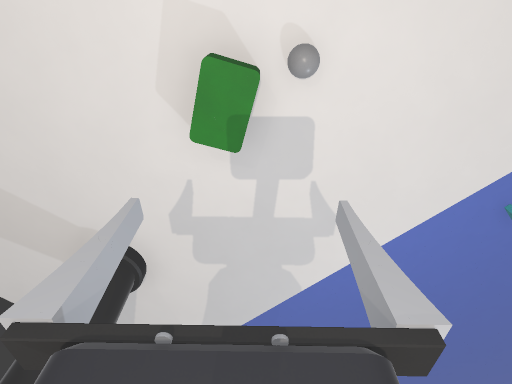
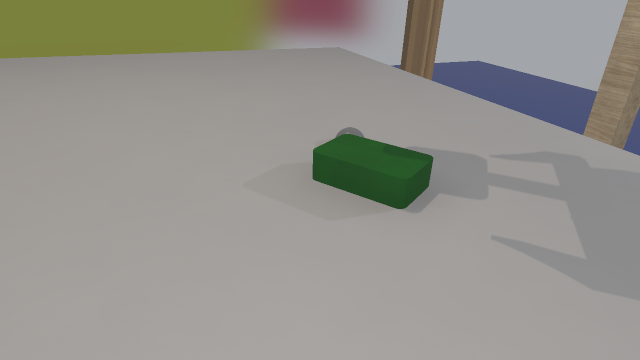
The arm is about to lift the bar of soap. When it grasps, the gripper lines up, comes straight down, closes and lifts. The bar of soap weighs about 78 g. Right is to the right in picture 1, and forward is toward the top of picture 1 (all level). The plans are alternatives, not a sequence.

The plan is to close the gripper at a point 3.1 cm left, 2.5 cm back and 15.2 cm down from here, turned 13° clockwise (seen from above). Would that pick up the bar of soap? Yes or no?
Yes

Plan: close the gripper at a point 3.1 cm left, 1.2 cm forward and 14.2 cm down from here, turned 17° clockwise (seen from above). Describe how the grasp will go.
It's held firmly, and lifts cleanly.

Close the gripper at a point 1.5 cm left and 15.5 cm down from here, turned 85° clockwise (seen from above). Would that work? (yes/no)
no

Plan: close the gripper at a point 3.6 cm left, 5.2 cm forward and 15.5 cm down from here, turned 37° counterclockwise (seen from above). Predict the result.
It slips out as the fingers close.

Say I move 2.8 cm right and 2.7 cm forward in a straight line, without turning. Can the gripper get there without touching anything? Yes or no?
Yes

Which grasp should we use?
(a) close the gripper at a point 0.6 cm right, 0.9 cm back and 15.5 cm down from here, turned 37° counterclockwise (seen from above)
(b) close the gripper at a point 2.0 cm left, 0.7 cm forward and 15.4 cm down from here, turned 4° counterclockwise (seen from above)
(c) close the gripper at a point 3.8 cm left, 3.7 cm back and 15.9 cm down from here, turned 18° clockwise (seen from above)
(b)

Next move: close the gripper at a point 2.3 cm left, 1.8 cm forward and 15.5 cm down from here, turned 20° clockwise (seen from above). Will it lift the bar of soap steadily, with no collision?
Yes

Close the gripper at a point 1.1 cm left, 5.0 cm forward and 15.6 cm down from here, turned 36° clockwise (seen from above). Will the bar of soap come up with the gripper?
No.

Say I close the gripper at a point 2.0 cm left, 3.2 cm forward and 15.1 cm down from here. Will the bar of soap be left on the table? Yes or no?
No

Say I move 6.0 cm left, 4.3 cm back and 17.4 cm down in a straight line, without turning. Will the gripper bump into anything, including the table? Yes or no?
Yes

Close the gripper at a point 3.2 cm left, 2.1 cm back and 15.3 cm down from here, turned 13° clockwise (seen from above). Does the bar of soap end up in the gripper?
Yes.

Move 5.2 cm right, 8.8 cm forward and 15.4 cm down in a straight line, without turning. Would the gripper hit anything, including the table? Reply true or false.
false

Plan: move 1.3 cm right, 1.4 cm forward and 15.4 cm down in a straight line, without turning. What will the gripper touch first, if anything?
The bar of soap
